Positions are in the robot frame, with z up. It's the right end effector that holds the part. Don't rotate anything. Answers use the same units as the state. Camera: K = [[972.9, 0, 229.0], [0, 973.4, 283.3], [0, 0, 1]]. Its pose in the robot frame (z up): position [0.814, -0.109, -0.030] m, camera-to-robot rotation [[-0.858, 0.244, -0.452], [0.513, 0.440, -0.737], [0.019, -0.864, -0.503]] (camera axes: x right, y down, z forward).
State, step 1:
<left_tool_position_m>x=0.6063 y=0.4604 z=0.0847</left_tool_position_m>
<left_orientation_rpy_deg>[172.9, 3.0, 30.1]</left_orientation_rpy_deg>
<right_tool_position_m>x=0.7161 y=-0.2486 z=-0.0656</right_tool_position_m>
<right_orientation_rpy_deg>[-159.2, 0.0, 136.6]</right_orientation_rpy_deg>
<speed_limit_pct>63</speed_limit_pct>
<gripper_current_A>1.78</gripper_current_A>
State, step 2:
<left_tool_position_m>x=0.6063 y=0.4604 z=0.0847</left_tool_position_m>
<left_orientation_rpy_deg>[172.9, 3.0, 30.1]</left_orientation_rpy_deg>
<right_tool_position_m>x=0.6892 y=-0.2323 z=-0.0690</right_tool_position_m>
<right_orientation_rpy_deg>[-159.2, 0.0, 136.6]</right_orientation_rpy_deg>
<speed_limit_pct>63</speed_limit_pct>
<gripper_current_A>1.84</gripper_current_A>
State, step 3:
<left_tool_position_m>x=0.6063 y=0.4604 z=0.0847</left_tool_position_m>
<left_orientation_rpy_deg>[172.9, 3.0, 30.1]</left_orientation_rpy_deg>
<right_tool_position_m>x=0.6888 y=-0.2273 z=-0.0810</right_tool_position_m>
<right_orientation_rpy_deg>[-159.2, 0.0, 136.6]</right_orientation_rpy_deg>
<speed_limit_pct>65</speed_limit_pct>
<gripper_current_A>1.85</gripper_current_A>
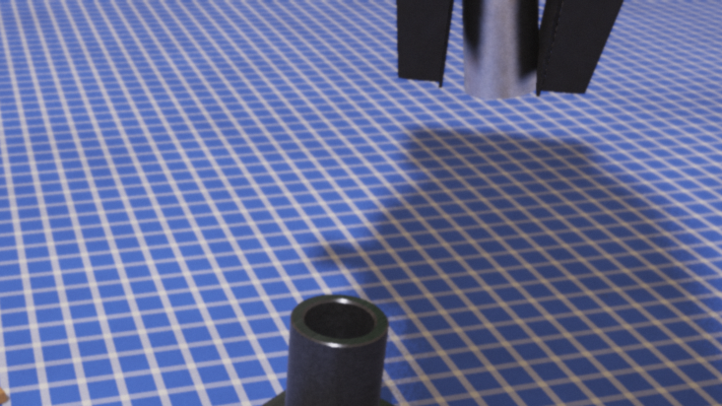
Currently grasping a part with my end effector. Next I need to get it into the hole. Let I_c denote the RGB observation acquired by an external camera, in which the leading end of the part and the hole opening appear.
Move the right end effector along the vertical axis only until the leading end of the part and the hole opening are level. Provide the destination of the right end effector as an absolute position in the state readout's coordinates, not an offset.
x=0.6888 y=-0.2273 z=-0.1349
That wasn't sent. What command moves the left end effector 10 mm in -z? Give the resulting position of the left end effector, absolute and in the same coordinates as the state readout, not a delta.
x=0.6063 y=0.4604 z=0.0747
